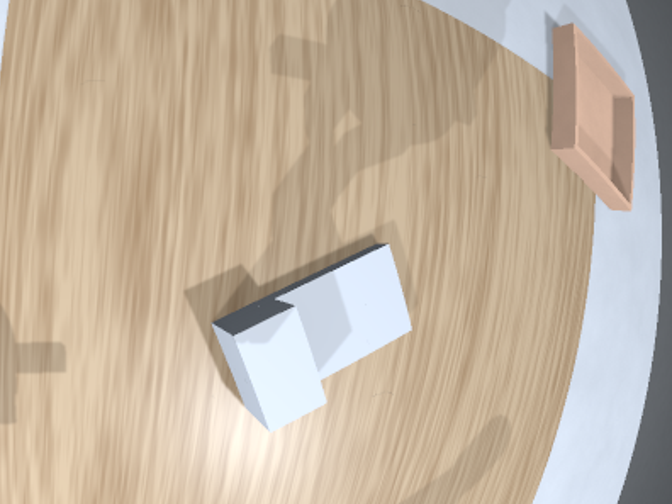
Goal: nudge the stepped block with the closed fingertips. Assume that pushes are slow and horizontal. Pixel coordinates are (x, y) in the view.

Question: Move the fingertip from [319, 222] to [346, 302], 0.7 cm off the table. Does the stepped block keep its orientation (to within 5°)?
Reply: No.
